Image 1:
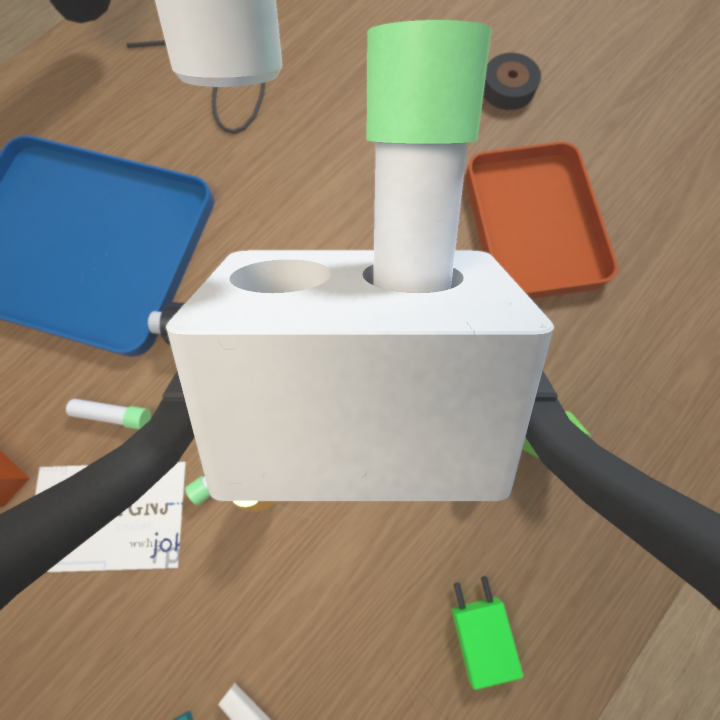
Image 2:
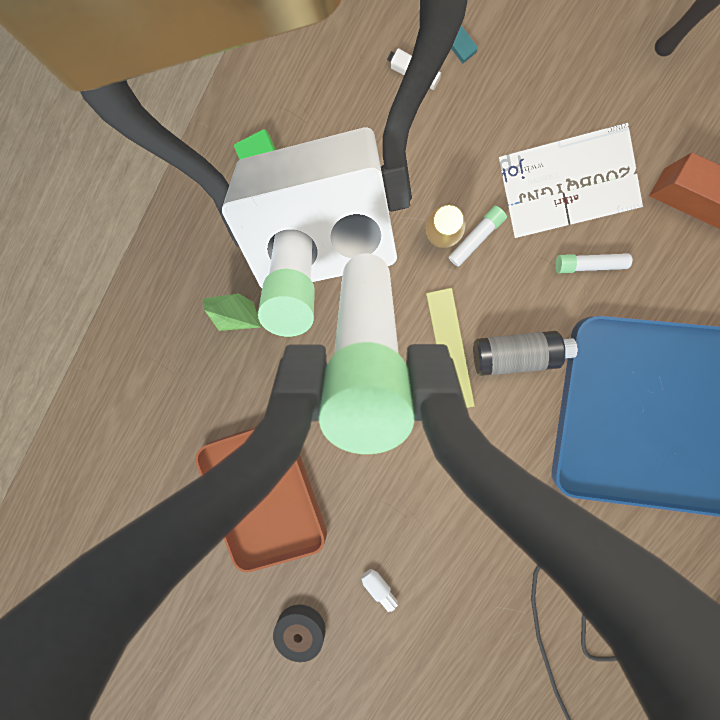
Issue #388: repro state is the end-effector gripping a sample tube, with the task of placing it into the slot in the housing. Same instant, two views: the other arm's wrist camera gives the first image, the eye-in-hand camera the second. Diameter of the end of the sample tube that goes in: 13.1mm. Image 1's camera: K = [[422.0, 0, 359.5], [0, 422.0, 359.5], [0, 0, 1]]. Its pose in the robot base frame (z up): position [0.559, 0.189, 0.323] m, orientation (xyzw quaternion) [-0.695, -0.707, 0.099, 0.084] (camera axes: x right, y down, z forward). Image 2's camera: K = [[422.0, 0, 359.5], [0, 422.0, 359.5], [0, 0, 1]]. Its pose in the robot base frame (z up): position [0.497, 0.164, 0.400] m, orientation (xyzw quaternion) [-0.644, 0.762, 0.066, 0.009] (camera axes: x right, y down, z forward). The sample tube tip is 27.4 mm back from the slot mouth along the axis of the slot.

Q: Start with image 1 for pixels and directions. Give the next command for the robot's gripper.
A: Swing the sample tube's back end 2 degrees right and 13 degrees farther from the camera, pivoting on its leading end. Move the sample tube 4.0 mm right and 4.4 mm farther from the camera. Then slide it straight in.
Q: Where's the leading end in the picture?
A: (230, 76)
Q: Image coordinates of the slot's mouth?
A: (281, 274)
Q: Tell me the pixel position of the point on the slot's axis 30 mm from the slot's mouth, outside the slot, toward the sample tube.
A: (259, 55)
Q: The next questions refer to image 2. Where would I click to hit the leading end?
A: (366, 274)
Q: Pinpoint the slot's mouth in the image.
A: (356, 237)
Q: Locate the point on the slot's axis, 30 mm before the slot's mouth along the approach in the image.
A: (360, 296)
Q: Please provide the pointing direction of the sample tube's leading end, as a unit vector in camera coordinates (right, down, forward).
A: [0.01, -0.59, 0.81]
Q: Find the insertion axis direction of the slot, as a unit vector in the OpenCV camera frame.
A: [-0.05, -0.75, 0.66]
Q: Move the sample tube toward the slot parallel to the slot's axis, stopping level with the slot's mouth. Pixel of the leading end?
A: (361, 221)
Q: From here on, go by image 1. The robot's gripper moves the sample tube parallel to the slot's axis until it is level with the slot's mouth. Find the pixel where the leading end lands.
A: (257, 285)
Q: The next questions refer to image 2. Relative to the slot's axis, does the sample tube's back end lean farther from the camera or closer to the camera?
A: closer
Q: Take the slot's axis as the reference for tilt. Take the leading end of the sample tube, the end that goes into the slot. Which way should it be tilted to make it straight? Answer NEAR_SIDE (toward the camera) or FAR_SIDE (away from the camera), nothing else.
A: NEAR_SIDE
